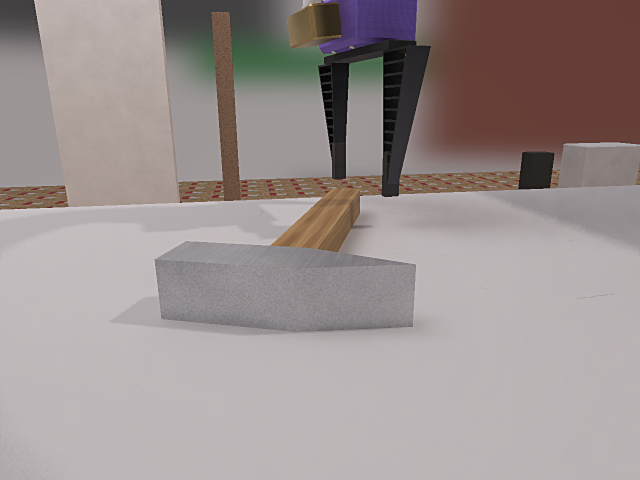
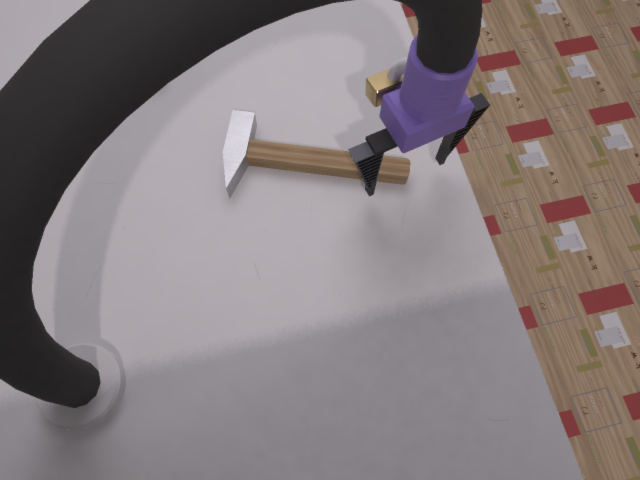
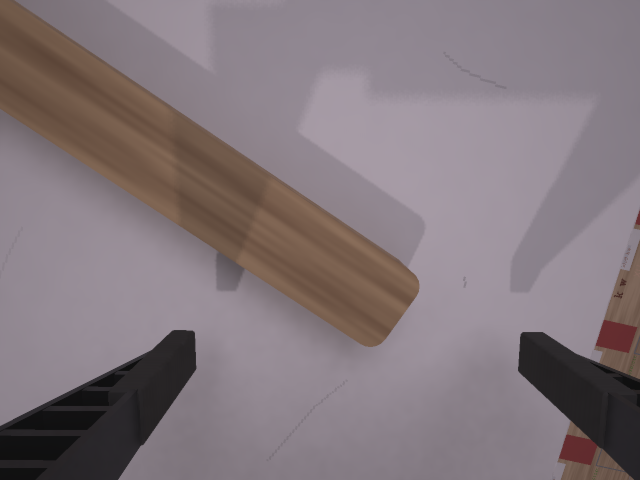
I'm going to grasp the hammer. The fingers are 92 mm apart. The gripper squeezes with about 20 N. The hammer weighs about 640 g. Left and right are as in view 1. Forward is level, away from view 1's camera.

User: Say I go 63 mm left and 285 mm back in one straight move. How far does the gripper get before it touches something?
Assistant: About 159 mm
